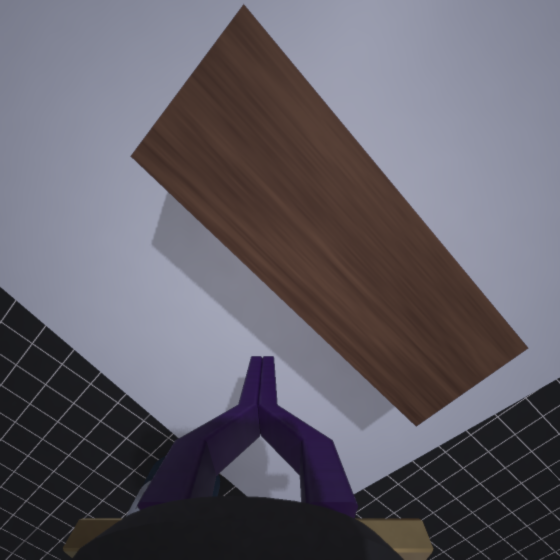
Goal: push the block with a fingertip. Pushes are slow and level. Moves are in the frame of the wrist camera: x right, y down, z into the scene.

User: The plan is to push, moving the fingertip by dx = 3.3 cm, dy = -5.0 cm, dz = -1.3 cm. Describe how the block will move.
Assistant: It slides along with almost no turn.

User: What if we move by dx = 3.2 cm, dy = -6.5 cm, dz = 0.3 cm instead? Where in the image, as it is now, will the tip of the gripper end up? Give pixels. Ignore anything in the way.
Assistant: (326, 242)
